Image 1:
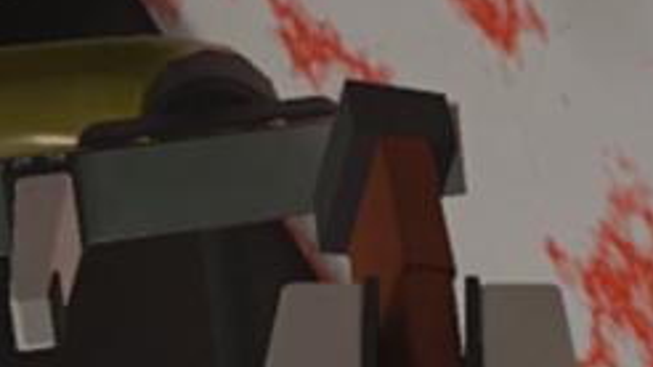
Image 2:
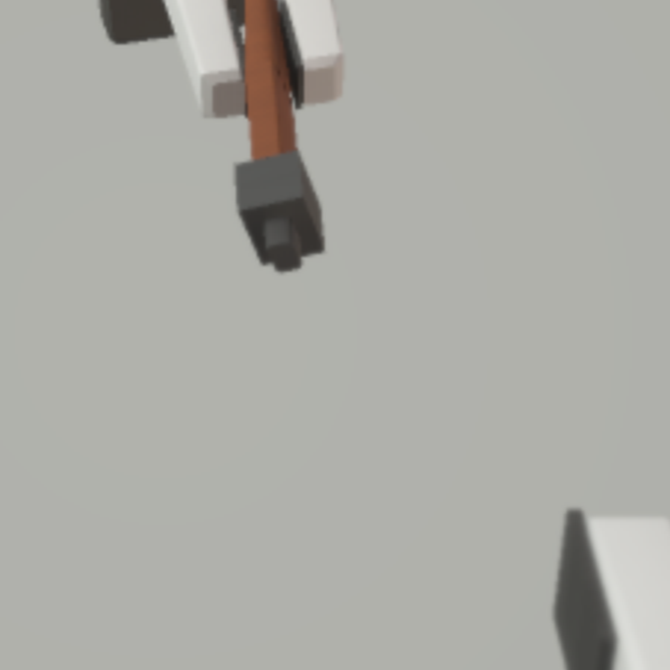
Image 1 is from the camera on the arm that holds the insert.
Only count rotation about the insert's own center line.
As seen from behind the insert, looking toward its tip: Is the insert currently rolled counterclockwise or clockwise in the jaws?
clockwise
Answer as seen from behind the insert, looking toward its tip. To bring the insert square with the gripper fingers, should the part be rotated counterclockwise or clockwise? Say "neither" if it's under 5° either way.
counterclockwise
